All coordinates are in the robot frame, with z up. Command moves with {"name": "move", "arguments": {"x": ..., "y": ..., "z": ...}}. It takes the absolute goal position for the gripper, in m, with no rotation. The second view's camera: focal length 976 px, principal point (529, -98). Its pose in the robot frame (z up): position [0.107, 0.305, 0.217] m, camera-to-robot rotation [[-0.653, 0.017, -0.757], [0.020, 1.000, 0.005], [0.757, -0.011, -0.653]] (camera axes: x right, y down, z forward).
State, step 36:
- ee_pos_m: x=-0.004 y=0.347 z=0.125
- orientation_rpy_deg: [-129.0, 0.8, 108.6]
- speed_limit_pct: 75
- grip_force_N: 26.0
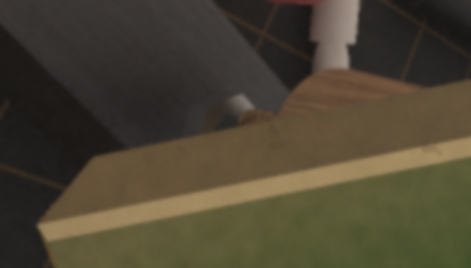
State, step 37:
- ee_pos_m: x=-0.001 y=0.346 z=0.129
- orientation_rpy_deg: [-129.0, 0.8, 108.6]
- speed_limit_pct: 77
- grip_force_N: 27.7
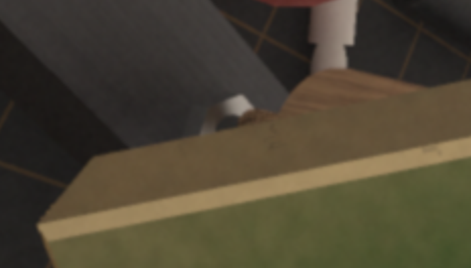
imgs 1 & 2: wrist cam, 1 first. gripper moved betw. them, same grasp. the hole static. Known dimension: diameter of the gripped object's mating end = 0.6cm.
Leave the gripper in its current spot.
{"name": "move", "arguments": {"x": -0.001, "y": 0.346, "z": 0.129}}
